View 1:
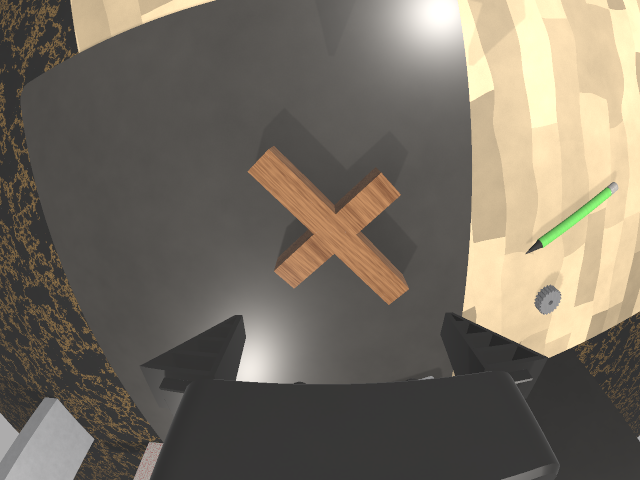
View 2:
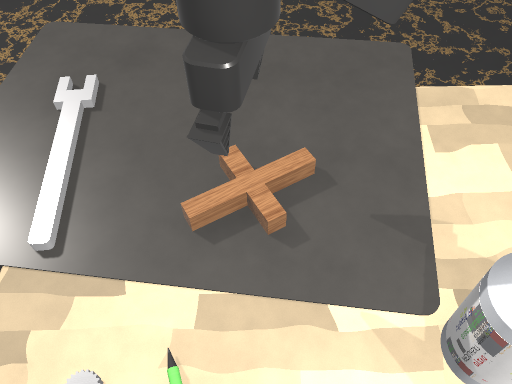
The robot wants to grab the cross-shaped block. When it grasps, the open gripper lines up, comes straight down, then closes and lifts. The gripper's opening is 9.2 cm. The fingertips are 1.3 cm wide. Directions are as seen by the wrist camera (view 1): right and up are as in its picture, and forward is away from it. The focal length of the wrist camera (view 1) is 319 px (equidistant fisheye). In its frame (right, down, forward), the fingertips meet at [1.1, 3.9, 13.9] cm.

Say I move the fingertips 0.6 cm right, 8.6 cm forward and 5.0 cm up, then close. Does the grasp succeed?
Yes

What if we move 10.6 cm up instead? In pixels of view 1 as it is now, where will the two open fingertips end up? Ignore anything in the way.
[247, 100] and [438, 103]

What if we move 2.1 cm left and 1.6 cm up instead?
[200, 291] and [402, 292]
